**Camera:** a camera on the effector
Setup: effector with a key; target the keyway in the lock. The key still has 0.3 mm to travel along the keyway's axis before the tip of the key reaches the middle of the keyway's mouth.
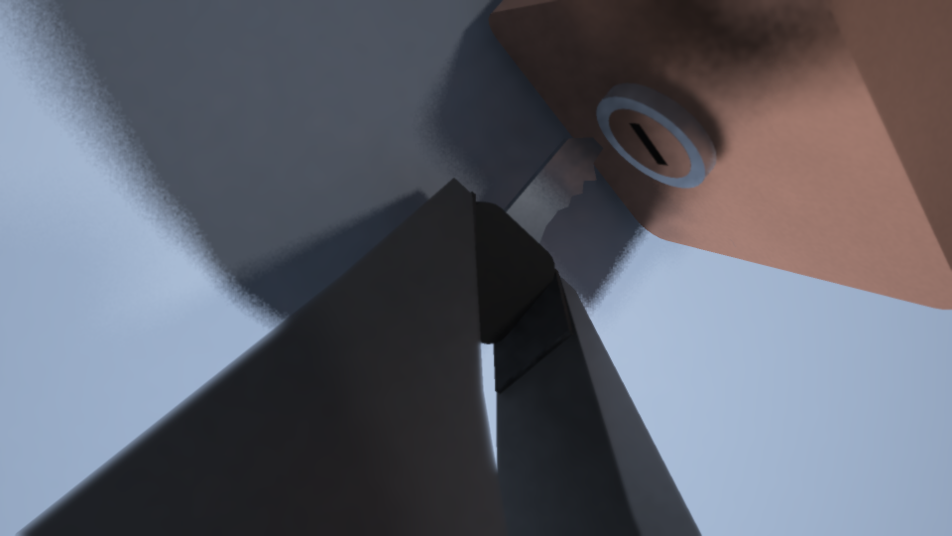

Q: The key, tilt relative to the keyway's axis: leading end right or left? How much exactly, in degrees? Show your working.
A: Leading end at (595, 142)
20 mm back along its center line: (518, 234)
If it were straight, that would be at (520, 233)
The difference has a component of 1.5 px left
At about 6.16 px/mm, that's 1.5 / 6.16 = 0.2 mm
Its rear end leans asin(0.2 / 20) = 1° that way, so its leading end points right
=> 1° right

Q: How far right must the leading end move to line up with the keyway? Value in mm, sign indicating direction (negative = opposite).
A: +6.6

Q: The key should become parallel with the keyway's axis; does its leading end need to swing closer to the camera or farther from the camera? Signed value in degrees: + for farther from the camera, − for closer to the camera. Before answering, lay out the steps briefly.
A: If it were straight, the key would be seen about 67° from end-on
It's seen about 72° from end-on
Its rear end leans 72 - 67 = 5° farther from the camera, so its leading end points closer to the camera
=> +5

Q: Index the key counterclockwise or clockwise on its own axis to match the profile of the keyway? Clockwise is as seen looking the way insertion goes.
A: Clockwise

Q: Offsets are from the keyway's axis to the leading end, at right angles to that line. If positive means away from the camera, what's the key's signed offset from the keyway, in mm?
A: +11.4 mm

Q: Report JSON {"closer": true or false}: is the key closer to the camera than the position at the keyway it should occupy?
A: {"closer": false}

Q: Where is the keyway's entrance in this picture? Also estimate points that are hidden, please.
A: (648, 144)

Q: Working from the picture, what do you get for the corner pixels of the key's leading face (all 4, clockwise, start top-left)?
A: (587, 137), (592, 137), (603, 148), (597, 148)

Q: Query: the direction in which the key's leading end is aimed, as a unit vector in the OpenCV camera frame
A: [0.64, -0.76, 0.07]

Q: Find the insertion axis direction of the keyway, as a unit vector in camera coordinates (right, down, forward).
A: [0.63, -0.76, 0.16]

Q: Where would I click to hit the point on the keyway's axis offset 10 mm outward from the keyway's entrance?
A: (608, 193)

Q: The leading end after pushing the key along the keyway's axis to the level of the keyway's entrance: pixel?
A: (596, 141)

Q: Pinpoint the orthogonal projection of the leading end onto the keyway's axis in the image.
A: (647, 145)
